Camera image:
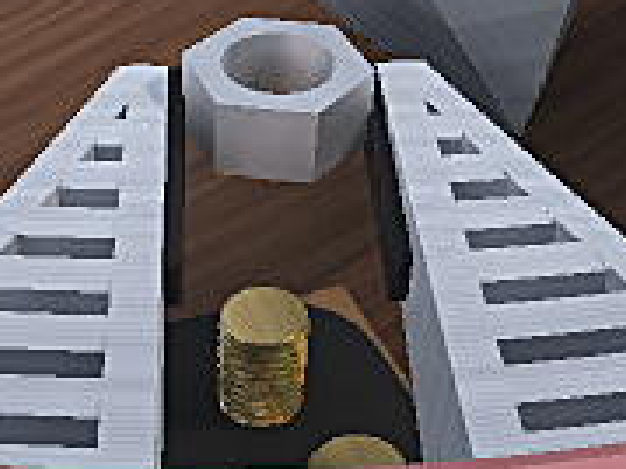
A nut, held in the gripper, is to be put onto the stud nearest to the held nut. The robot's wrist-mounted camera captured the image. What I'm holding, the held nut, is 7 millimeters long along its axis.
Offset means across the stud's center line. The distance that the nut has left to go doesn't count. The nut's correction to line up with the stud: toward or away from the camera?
Away
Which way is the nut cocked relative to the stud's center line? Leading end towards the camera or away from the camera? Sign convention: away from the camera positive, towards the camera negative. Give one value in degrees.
-2
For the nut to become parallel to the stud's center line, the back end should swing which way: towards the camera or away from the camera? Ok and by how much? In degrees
2° towards
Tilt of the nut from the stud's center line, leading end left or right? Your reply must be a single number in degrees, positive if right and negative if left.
0
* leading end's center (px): (274, 133)
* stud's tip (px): (265, 314)
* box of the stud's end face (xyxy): [221, 285, 308, 344]
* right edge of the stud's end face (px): (308, 315)
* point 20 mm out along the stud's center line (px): (273, 145)
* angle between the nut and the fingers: 94°
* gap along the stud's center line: 22.5 mm
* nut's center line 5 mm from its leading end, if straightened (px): (276, 83)
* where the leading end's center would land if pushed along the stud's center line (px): (264, 325)
